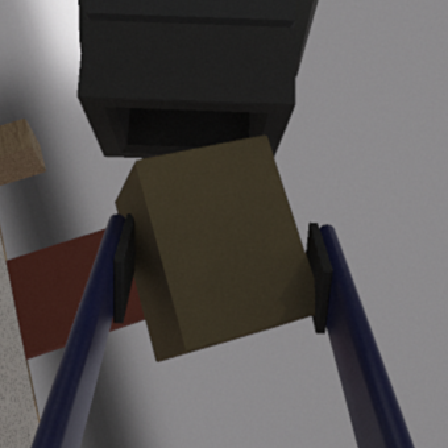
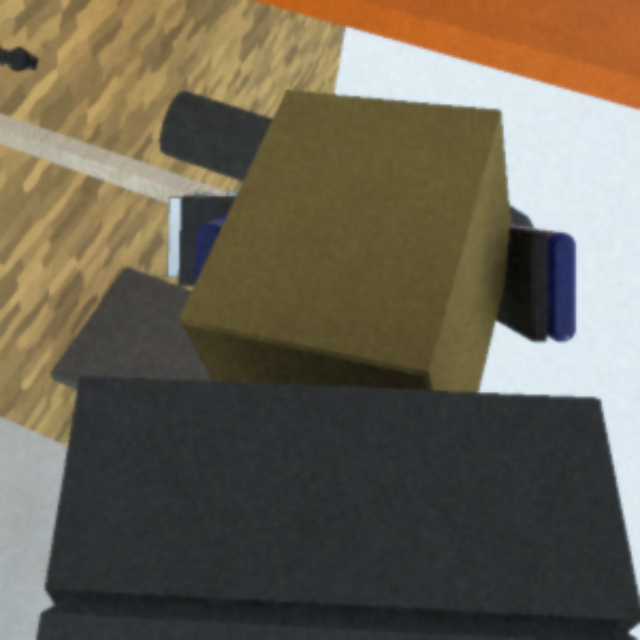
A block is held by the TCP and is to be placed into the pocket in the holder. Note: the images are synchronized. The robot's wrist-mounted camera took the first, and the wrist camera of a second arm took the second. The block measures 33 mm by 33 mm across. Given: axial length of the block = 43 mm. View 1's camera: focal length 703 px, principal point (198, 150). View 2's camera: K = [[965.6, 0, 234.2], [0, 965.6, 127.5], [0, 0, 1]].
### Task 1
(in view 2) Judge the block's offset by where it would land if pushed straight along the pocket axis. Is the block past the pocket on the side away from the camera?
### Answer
Yes

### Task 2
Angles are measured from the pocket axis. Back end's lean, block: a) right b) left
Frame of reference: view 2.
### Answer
a
